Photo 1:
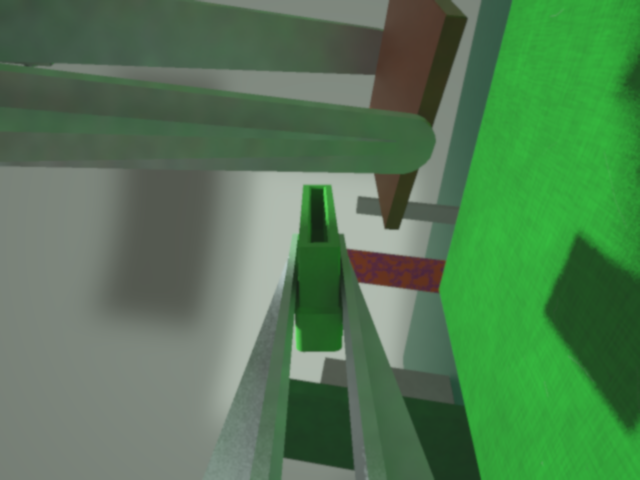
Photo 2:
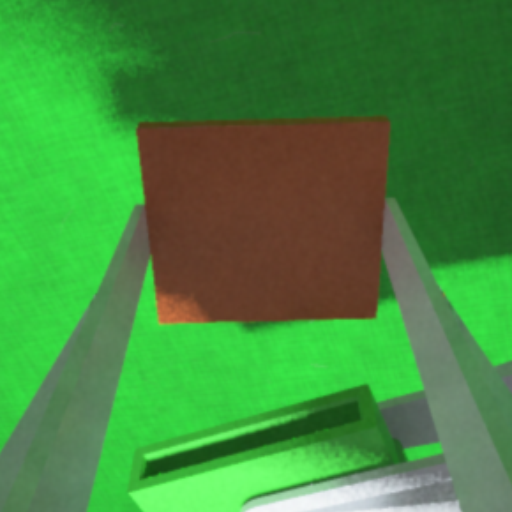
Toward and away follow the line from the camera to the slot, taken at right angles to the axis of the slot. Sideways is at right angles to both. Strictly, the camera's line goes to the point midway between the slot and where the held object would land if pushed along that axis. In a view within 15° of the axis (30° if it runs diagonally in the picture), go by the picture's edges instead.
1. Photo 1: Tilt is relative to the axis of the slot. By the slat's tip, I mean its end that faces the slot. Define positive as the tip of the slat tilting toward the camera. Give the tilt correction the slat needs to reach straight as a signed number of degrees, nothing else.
20
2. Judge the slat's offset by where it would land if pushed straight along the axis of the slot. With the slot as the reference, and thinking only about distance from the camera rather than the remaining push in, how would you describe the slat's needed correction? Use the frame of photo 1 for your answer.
Further from the camera
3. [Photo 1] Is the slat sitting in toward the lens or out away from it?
in
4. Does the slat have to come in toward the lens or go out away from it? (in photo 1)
out
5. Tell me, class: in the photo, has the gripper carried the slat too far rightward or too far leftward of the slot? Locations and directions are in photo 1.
It has carried it too far rightward.
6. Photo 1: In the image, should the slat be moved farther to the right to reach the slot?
No
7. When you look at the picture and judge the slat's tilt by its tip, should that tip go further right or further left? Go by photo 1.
The tip should go further right.
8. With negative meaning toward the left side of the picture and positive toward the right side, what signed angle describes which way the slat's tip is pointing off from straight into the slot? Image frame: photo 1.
-6°
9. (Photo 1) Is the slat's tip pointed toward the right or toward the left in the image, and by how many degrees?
Toward the left, 6°
